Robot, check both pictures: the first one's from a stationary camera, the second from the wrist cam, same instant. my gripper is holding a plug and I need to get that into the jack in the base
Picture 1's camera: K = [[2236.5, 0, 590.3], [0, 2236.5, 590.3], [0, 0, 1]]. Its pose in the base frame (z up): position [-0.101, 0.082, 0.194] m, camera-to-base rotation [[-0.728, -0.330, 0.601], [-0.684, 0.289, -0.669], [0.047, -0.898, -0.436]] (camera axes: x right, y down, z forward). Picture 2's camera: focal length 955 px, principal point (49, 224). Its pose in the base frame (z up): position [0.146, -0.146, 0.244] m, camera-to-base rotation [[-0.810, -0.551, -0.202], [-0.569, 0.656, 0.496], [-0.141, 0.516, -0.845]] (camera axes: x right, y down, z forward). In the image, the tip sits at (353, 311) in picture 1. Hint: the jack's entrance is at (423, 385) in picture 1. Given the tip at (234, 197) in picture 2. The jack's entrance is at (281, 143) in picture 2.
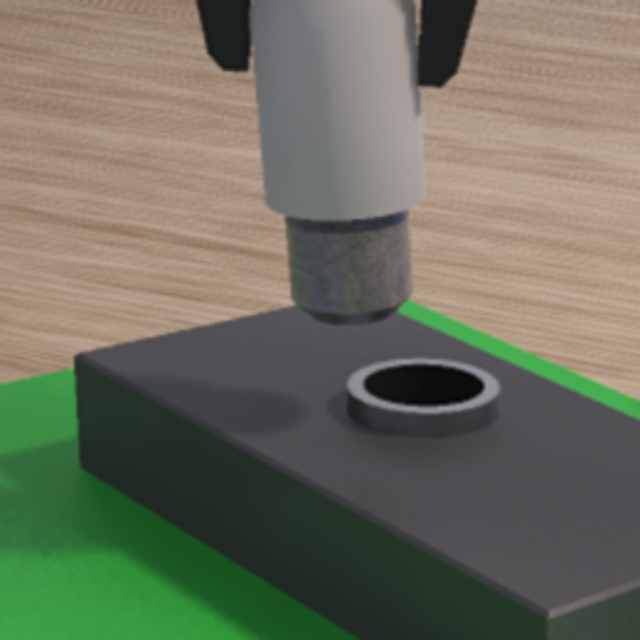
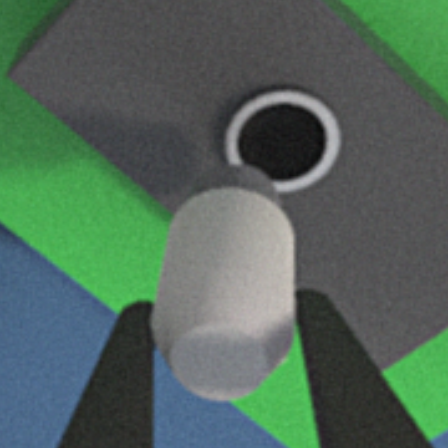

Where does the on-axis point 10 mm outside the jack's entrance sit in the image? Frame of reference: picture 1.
(425, 308)
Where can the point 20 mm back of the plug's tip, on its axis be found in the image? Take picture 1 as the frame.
(342, 147)
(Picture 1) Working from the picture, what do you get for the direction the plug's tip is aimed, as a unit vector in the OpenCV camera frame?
[0.02, 0.90, 0.43]
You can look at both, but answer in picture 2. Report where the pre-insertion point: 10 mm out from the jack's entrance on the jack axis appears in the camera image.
(285, 170)
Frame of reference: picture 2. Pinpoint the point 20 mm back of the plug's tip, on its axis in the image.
(227, 263)
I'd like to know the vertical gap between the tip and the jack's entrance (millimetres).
10.6
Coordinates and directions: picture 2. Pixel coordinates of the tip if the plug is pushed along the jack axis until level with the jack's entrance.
(232, 167)
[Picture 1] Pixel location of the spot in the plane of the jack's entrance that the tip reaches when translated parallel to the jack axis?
(353, 393)
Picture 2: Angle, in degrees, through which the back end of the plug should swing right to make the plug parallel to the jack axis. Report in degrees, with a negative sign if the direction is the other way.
4
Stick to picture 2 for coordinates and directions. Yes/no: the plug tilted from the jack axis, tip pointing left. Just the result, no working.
no
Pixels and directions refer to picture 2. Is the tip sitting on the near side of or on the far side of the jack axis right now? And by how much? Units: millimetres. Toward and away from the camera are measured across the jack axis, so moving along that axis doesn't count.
3.6 mm to the far side
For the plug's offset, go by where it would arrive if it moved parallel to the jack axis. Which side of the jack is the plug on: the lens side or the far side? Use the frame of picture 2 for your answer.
the far side
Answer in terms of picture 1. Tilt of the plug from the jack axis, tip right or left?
right
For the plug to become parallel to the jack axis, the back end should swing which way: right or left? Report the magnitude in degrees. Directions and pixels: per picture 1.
4 deg right
